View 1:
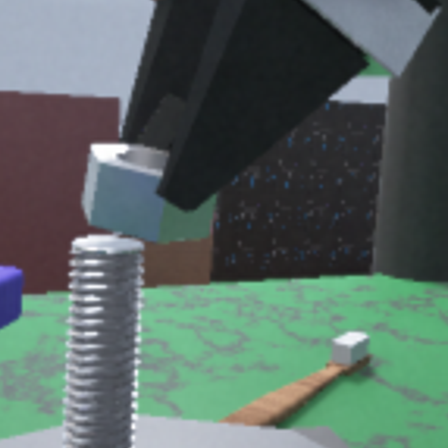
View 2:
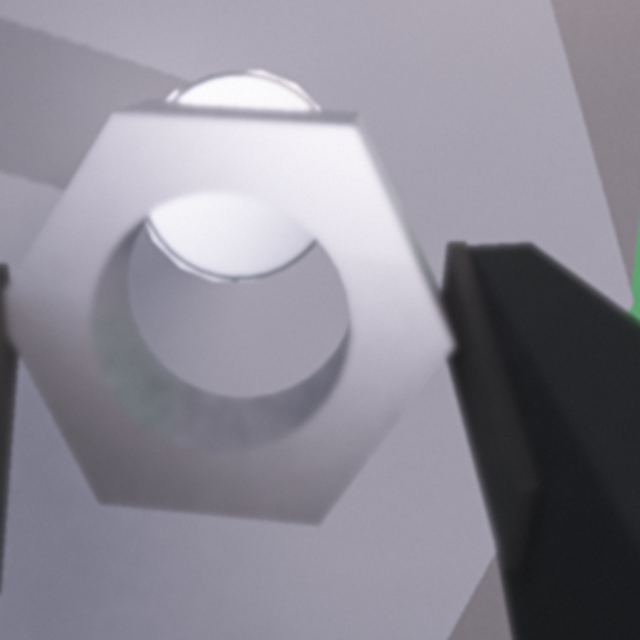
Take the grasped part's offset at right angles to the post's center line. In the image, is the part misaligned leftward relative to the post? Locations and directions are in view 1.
No
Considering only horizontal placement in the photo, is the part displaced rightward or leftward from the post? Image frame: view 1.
It's displaced rightward.
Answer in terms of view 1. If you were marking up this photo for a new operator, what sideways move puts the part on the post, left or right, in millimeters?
Left, 7.4 mm
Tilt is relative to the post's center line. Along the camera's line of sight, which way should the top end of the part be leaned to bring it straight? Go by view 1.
Away from the camera
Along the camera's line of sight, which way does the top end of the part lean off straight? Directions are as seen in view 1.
Toward the camera
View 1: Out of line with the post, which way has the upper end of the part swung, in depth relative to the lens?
Toward the lens
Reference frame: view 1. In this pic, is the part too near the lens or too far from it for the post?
Too far
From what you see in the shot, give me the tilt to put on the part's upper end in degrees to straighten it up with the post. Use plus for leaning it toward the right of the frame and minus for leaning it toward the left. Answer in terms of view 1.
-7°
